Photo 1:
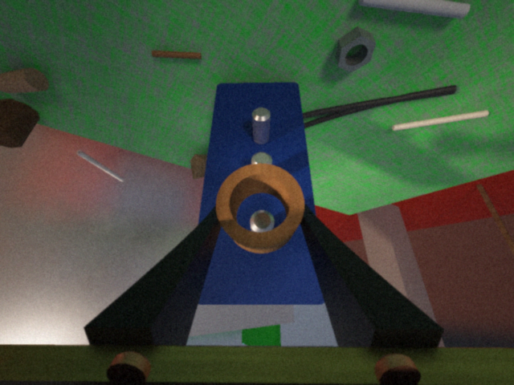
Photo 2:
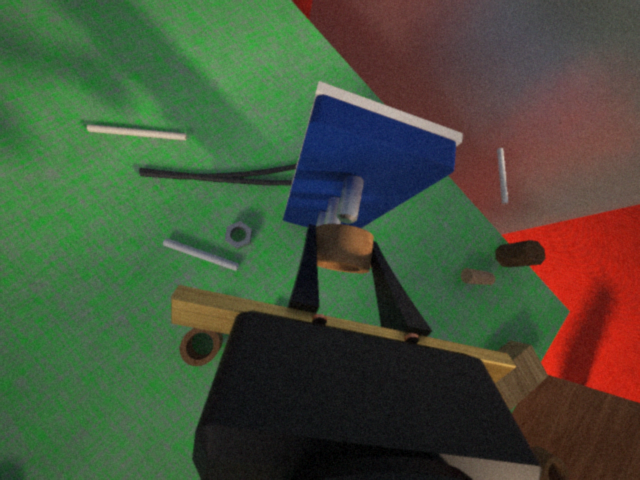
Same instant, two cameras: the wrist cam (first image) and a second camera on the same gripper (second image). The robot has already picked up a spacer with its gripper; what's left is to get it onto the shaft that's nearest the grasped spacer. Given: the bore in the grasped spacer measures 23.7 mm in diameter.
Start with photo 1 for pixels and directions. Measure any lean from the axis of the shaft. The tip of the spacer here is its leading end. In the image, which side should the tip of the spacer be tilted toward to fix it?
Left
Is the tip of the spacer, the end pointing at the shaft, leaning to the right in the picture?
Yes
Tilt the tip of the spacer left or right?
Left
